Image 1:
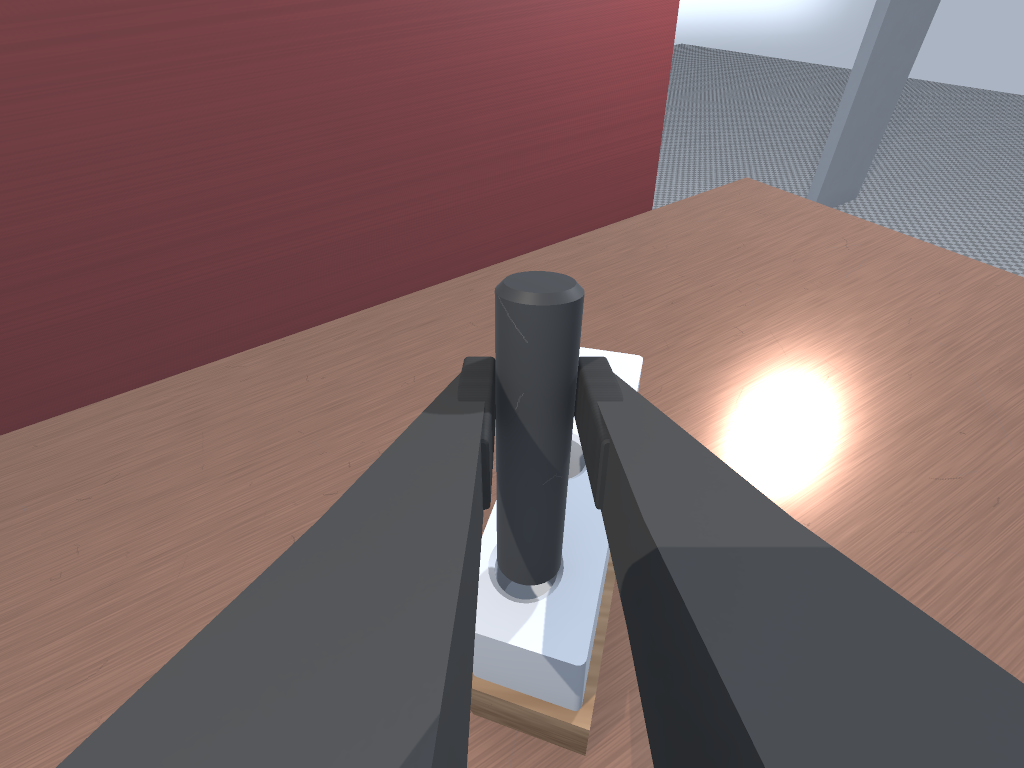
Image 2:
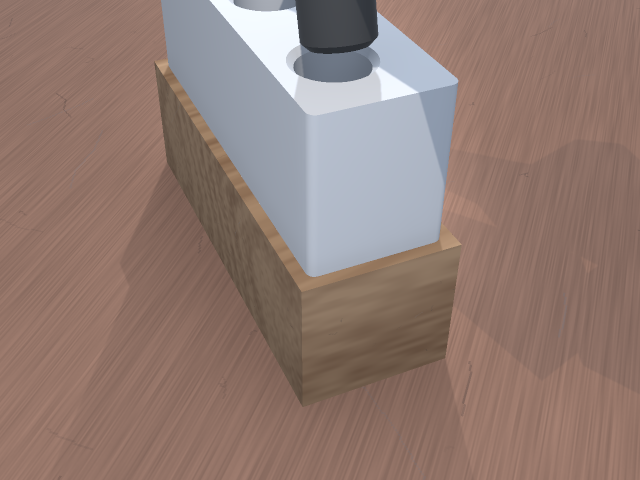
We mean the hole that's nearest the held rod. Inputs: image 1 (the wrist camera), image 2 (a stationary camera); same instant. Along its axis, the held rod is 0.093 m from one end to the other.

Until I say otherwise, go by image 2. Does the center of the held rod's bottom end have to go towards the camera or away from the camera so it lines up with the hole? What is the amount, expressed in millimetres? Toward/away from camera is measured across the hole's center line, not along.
0.0 mm

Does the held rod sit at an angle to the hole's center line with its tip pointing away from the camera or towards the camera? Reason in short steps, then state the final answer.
Tip at (339, 46)
10 mm back along its center line: (336, 7)
If it were straight, that would be at (340, 9)
The difference has a component of 3.8 px away from the camera
At about 1.63 px/mm, that's 3.8 / 1.63 = 2.3 mm
Its rear end leans asin(2.3 / 10) = 13° that way, so its tip points towards the camera
Answer: towards
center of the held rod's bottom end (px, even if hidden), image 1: (528, 562)
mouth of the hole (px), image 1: (525, 564)
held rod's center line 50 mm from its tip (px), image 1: (533, 435)
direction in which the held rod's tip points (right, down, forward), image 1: [-0.01, 0.87, 0.49]
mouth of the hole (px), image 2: (333, 59)
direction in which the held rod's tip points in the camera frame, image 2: [0.10, 0.90, 0.42]
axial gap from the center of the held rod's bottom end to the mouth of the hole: 4.0 mm
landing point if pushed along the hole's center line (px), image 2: (339, 59)
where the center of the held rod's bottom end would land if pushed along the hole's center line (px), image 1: (529, 567)
